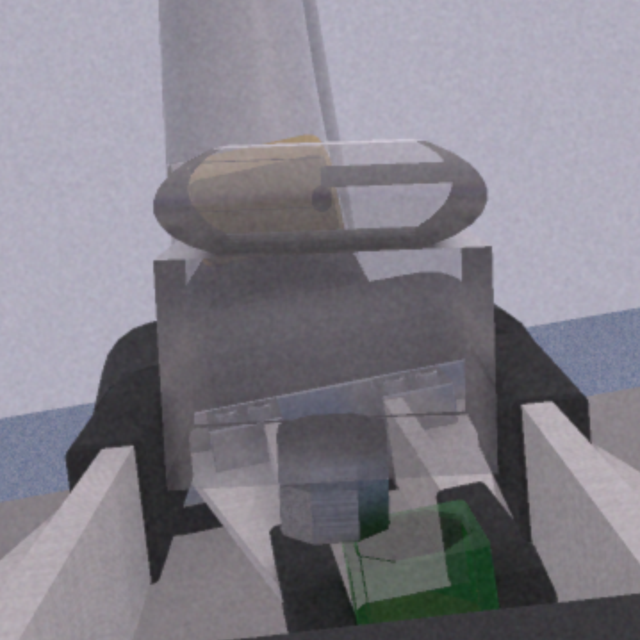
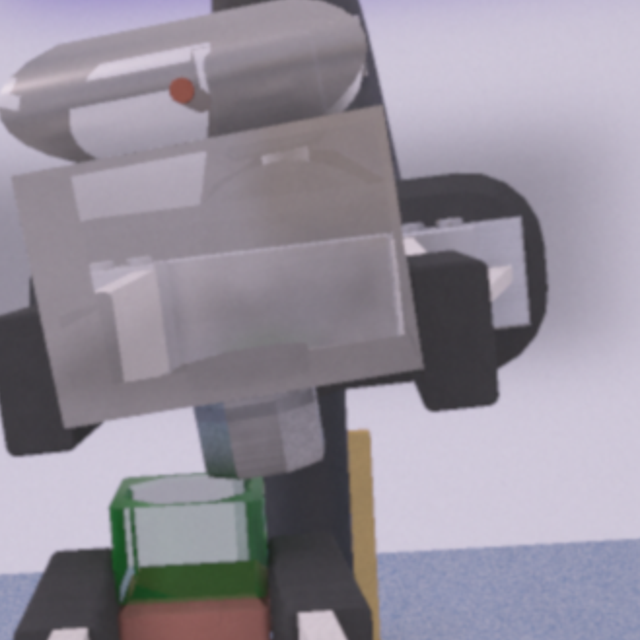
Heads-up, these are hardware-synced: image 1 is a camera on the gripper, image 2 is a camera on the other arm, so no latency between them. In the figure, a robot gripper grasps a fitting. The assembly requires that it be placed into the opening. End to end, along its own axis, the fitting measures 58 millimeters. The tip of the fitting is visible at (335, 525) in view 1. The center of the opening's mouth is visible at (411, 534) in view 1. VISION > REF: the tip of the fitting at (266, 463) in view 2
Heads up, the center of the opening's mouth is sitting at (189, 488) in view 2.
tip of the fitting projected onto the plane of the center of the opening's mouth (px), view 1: (338, 544)
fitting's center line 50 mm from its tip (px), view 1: (321, 196)
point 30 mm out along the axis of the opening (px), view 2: (173, 272)
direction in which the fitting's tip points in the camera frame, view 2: [0.18, 0.96, 0.20]
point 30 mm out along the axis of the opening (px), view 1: (381, 343)
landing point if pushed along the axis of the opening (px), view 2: (268, 485)

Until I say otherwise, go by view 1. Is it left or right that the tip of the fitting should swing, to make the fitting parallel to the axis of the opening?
right

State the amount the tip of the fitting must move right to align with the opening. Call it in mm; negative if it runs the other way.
+11.1

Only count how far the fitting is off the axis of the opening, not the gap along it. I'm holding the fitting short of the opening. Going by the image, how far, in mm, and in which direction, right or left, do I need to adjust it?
11.1 mm, right
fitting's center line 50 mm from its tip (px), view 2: (199, 94)
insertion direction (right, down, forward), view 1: [0.15, 0.98, 0.14]

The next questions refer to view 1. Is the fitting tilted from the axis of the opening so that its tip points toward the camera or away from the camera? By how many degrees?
toward, 1°

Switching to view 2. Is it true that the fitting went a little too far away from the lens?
No

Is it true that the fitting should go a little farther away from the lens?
Yes
